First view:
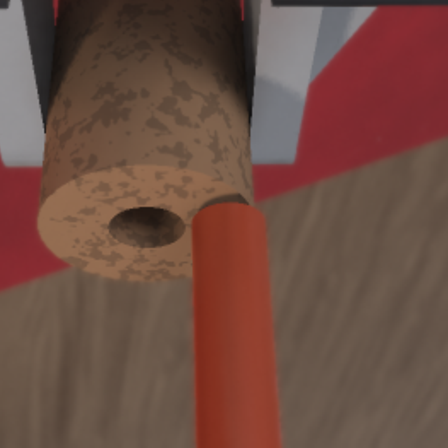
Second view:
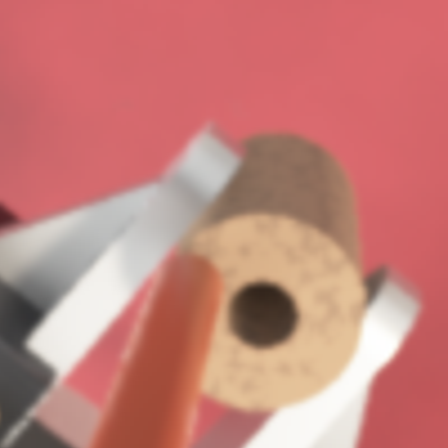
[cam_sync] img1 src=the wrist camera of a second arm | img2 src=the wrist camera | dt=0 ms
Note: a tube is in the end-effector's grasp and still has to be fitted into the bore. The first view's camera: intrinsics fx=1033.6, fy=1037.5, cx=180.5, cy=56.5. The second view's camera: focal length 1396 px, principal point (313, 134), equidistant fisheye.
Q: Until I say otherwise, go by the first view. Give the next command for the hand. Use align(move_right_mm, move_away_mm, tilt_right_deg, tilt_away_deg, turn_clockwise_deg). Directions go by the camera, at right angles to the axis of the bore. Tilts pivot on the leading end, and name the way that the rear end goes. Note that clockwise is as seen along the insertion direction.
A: align(-7.3, 2.0, 0, 0, 0)
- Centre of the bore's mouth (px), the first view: (146, 228)
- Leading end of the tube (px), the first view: (228, 223)
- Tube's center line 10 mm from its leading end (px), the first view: (233, 328)
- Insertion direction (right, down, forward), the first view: [-0.01, -0.75, 0.66]
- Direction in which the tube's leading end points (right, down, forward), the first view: [-0.01, -0.75, 0.66]
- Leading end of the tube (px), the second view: (188, 286)
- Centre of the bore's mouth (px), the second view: (262, 315)
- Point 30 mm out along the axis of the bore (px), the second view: (246, 443)
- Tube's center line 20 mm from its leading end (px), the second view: (165, 360)
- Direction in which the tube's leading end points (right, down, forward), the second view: [0.01, -0.20, 0.98]
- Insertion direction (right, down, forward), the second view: [0.01, -0.20, 0.98]
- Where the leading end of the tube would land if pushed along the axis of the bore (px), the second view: (189, 283)
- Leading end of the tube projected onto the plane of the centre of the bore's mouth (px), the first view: (228, 215)
